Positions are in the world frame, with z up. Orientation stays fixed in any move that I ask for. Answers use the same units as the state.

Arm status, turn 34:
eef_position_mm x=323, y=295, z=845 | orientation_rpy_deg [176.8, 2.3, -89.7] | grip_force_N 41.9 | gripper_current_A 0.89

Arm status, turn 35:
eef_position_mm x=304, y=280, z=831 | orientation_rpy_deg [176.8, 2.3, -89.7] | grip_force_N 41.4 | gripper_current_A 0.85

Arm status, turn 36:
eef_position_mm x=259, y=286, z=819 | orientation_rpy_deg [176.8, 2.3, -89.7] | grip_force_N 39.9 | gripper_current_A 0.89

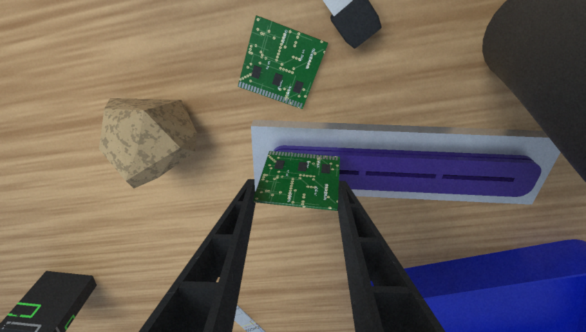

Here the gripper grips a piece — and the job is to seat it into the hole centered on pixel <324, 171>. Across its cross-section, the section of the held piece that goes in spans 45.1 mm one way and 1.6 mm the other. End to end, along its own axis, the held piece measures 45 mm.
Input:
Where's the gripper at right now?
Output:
x=259, y=286, z=819

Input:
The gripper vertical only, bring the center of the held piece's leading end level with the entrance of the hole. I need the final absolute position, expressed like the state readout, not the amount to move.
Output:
x=259, y=286, z=811
